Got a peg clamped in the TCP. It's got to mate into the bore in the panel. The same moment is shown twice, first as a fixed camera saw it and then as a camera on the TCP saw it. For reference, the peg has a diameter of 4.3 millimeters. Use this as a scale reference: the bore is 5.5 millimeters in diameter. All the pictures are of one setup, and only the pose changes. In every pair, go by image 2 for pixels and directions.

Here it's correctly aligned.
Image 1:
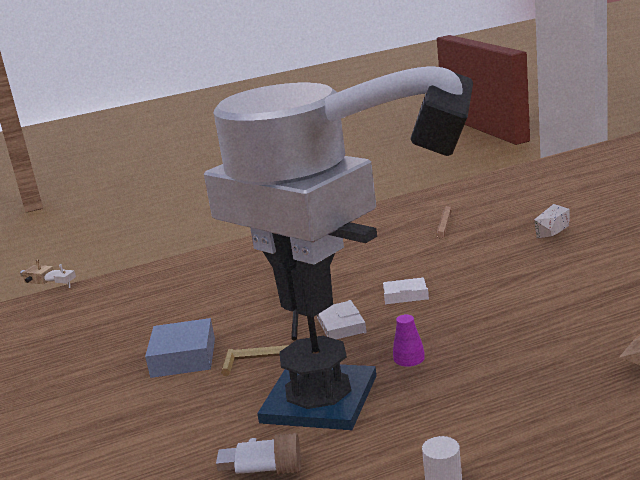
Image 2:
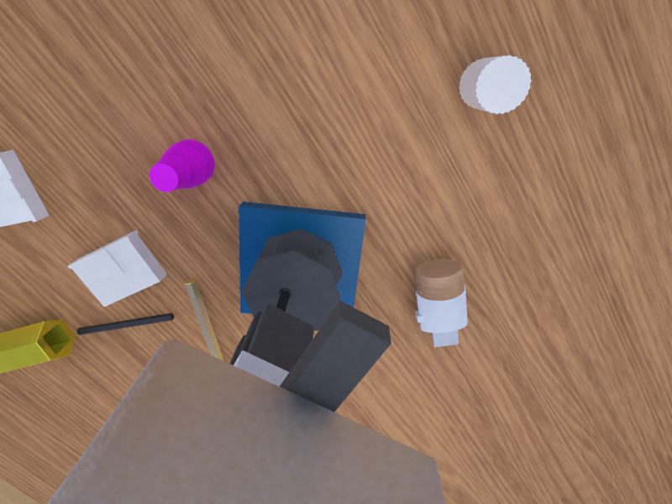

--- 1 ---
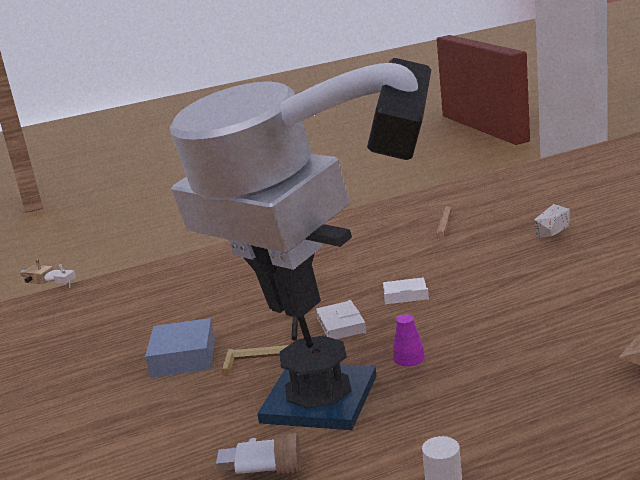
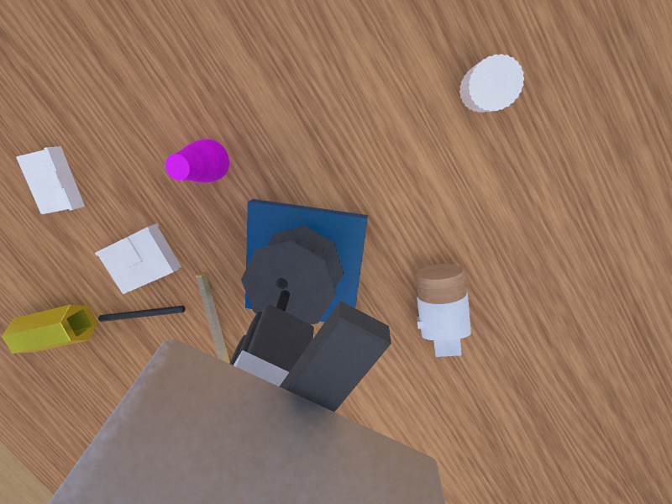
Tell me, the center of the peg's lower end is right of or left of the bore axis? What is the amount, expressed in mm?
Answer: right, 3 mm

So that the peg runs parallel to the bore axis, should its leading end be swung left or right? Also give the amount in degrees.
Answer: right, 7°
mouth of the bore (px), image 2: [282, 283]

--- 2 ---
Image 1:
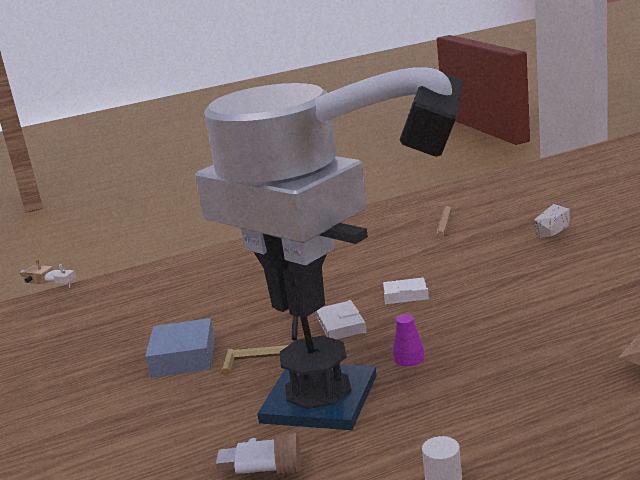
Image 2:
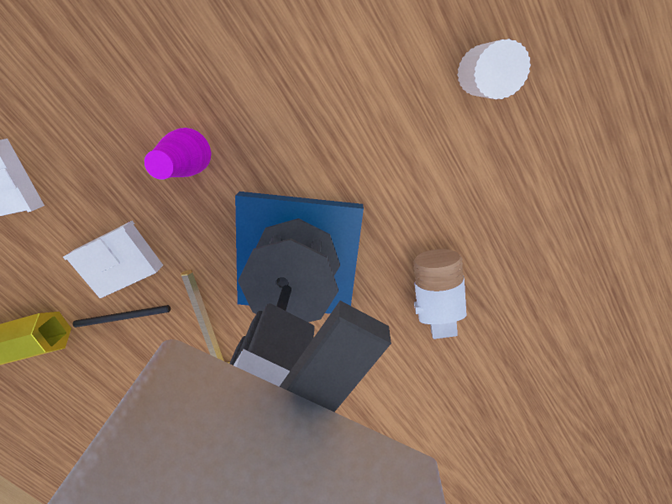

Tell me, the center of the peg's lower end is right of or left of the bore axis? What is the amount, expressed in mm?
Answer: right, 3 mm
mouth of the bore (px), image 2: [282, 283]
